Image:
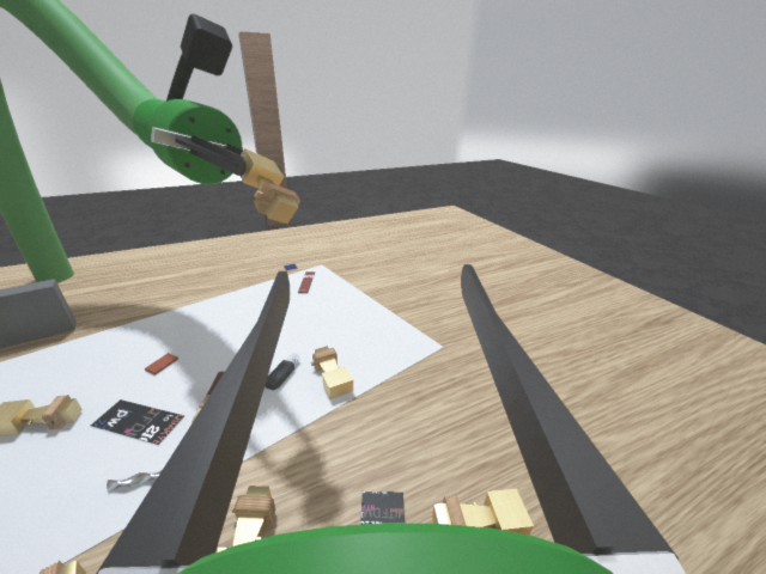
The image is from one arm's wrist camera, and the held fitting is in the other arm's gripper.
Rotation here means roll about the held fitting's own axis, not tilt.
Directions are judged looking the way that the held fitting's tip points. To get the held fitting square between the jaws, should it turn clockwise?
Yes
